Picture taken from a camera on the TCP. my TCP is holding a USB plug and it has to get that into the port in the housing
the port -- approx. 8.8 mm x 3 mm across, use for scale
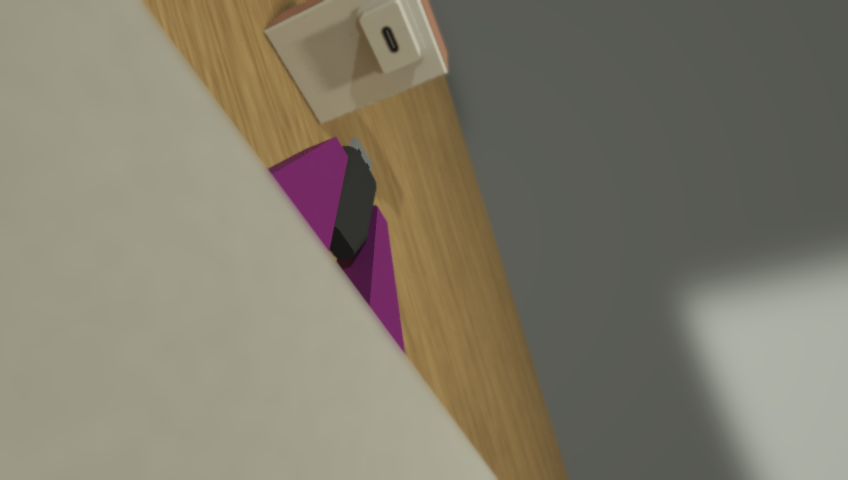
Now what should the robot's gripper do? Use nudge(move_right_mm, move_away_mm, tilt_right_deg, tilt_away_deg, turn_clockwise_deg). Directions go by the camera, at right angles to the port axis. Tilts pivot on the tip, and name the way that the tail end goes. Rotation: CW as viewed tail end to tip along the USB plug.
nudge(-0.1, 0.1, 0, 0, 0)
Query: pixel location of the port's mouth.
(390, 39)
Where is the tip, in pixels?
(360, 153)
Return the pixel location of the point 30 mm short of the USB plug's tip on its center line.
(336, 242)
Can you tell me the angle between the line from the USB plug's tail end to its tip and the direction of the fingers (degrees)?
1°
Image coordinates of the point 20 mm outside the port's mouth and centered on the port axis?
(385, 58)
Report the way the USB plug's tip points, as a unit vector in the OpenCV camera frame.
[0.02, -0.65, 0.76]
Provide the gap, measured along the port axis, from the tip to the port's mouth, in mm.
81.6 mm
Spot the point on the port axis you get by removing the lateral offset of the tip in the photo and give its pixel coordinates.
(360, 153)
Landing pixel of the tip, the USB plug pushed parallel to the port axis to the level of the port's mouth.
(390, 39)
